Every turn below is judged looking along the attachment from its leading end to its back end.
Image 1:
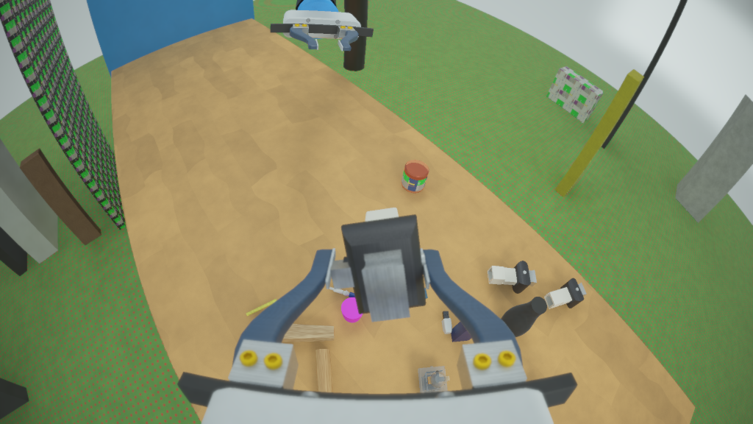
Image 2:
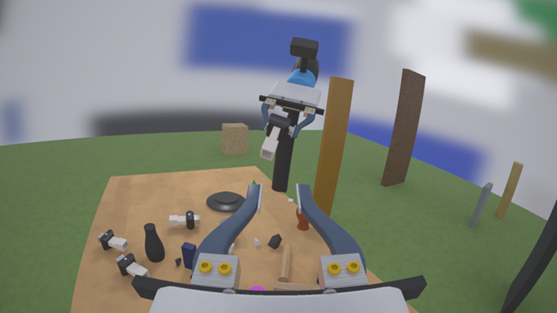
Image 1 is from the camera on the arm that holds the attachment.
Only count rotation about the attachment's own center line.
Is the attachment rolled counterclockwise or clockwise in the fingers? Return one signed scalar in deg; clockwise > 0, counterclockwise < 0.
9

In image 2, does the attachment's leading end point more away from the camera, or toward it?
toward

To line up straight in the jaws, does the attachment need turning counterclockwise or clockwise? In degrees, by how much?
9° counterclockwise
